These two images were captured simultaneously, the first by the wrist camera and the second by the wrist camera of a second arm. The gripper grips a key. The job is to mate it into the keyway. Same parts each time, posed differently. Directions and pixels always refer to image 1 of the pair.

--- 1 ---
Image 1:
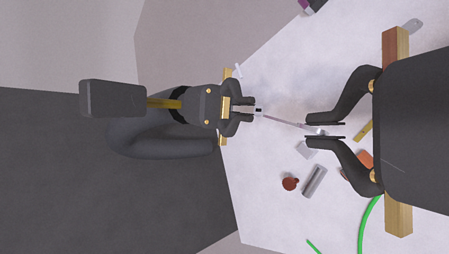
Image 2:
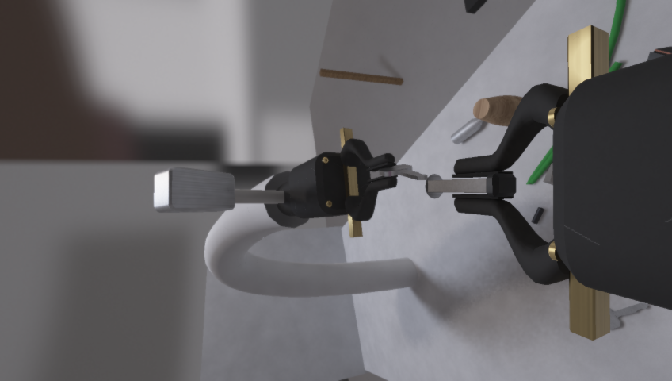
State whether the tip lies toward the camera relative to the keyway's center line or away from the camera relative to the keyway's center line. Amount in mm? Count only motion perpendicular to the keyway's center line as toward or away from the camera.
0 mm
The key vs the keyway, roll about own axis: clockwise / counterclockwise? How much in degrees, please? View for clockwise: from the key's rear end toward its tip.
Clockwise, 13°
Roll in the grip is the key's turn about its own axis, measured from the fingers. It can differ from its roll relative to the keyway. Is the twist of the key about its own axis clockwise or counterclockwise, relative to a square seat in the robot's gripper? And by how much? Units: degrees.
Clockwise, 9°
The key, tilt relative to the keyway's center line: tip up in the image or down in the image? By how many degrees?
Up, 9°

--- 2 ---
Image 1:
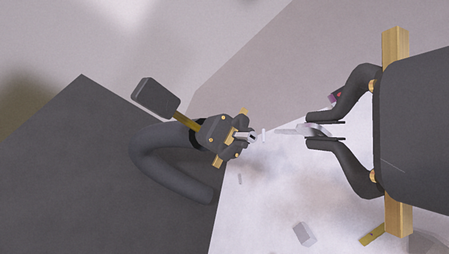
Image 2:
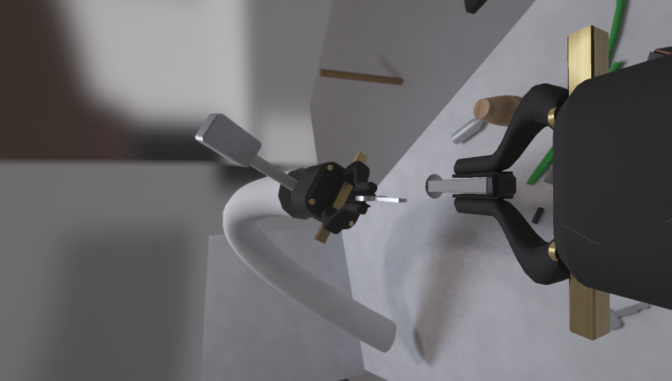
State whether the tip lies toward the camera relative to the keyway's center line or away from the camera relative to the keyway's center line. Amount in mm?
Away, 6 mm
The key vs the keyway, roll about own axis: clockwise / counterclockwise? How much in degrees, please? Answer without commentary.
Counterclockwise, 1°
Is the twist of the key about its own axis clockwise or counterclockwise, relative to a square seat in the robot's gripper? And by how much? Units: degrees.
Clockwise, 29°
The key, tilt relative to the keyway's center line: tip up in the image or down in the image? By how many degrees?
0°

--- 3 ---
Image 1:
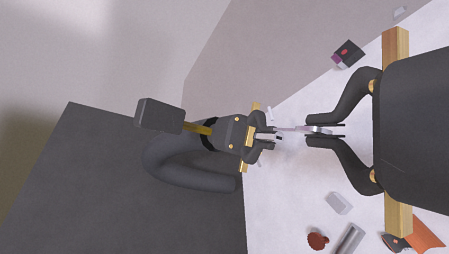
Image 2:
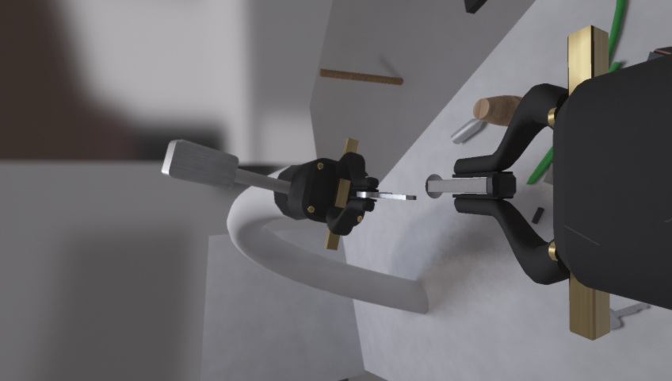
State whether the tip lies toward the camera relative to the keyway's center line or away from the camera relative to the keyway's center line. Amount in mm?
Toward, 9 mm
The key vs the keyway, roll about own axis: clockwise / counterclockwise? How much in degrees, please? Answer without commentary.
Counterclockwise, 2°
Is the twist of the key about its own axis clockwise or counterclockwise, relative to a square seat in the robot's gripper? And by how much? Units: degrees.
Clockwise, 12°
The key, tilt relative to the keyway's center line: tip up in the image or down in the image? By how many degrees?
Up, 2°

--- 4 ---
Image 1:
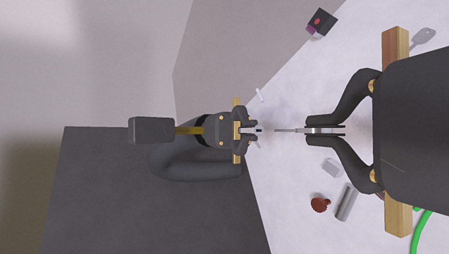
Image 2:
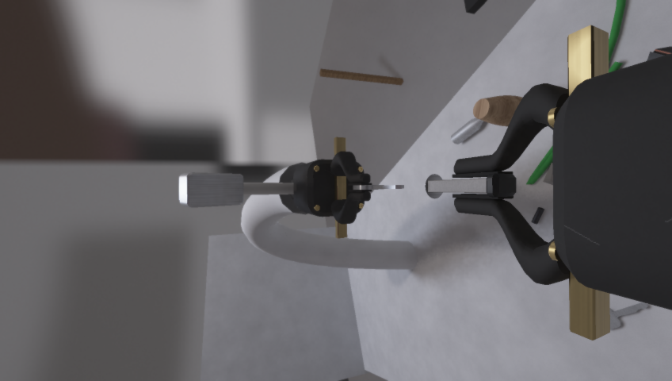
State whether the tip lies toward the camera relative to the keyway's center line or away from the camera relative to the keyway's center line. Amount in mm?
0 mm
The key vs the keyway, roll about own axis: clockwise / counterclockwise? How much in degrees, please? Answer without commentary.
0°
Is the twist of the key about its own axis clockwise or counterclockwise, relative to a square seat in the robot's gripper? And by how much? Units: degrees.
0°
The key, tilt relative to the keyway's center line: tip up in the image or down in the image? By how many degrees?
0°

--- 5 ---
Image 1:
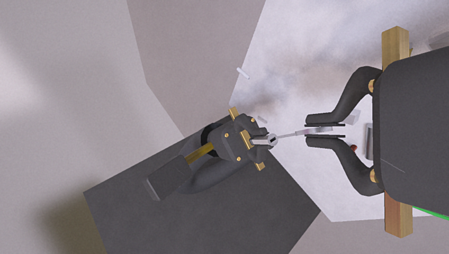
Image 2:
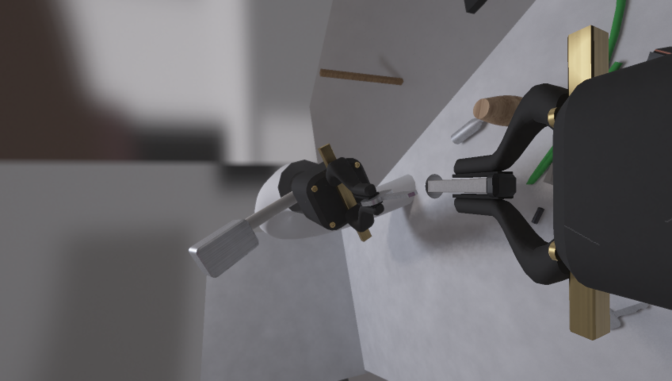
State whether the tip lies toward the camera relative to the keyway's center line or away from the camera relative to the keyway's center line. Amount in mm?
Toward, 3 mm
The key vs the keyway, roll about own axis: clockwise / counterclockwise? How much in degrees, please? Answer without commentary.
Clockwise, 23°
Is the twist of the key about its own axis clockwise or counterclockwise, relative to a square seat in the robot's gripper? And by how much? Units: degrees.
Counterclockwise, 5°
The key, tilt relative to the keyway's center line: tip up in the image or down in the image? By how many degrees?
Down, 5°
